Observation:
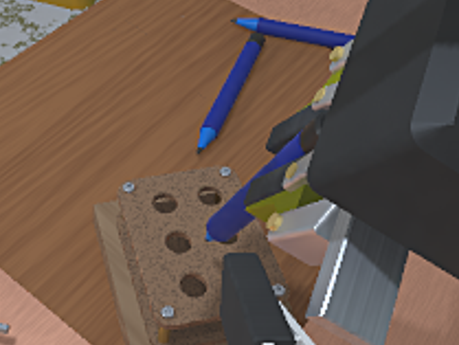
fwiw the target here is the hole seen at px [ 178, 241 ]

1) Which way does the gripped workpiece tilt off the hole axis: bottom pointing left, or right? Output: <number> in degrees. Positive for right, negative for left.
-12
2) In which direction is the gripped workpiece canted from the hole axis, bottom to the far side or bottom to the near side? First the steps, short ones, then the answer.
Bottom at (206, 240)
50 mm back along its center line: (248, 203)
If it were straight, that would be at (224, 158)
The difference has a component of 32.3 px to the near side
At about 2.2 px/mm, that's 32.3 / 2.2 = 14.7 mm
Its upper end leans asin(14.7 / 50) = 17° that way, so its bottom points to the far side
=> far side
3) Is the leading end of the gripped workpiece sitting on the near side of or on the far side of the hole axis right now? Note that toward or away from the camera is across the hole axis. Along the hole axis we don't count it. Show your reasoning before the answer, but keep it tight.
Bottom at (206, 240), hole at (178, 241)
Gap along the axis ≈ 16.0 mm
Pushed straight in, it lands at (201, 261)
Its miss has a component of 15.1 px to the near side
Scale that way ≈ 1.94 px/mm
Offset = 15.1 / 1.94 = 7.8 mm
=> near side
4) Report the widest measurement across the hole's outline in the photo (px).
26 px
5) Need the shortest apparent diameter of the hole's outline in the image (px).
21 px
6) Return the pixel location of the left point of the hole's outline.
(166, 238)
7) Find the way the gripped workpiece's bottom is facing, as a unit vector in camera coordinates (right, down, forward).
[-0.16, 0.38, 0.91]
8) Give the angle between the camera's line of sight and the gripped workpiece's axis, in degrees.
22 degrees
